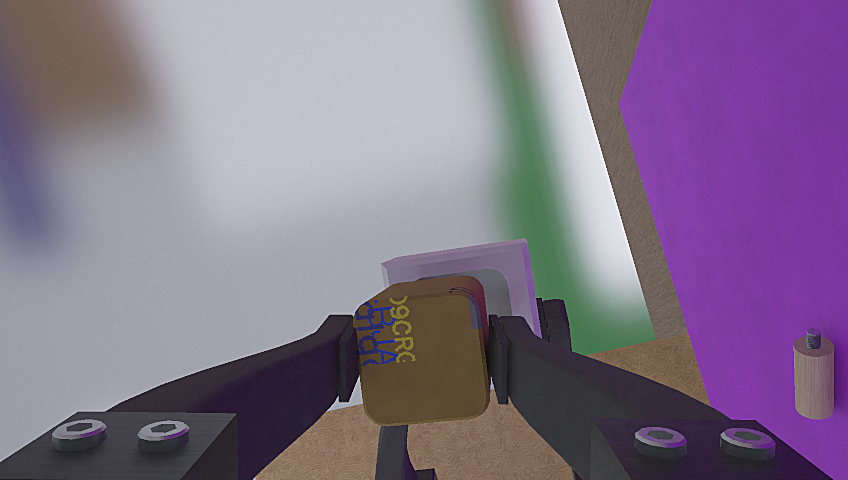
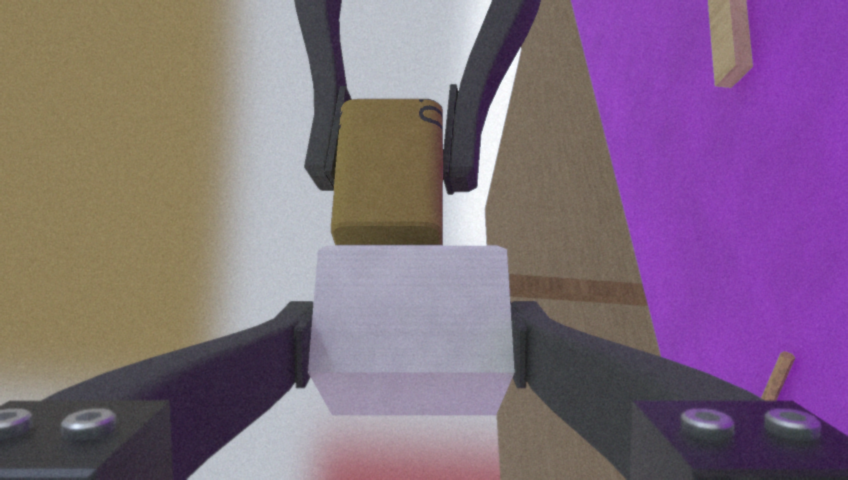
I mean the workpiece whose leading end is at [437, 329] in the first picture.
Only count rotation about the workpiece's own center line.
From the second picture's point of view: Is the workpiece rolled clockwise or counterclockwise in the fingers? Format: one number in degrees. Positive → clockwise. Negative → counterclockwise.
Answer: 7

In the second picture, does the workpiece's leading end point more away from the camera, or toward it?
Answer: Toward

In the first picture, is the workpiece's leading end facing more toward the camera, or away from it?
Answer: Away

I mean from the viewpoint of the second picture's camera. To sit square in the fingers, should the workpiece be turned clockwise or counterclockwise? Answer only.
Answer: Counterclockwise
